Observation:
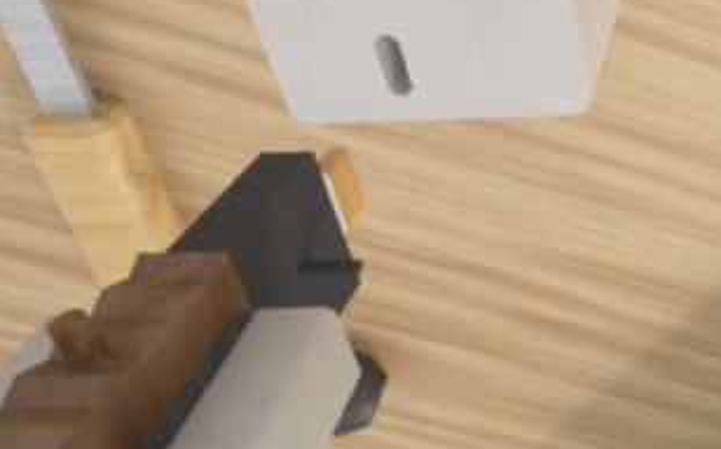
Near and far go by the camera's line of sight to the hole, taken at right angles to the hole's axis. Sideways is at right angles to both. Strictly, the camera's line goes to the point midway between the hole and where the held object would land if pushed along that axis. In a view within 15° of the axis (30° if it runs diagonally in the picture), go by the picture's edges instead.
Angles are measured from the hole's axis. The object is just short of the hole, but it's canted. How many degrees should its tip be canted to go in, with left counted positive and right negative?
+4°

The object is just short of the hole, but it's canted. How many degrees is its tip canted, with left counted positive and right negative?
-4°

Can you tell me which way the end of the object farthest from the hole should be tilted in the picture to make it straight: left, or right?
Right

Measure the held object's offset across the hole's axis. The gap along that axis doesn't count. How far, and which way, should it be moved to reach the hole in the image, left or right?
4.0 mm left

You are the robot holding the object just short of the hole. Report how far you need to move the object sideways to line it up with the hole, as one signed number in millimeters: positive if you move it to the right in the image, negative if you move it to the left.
-4.0 mm

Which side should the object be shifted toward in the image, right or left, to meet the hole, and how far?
Left, 4.0 mm
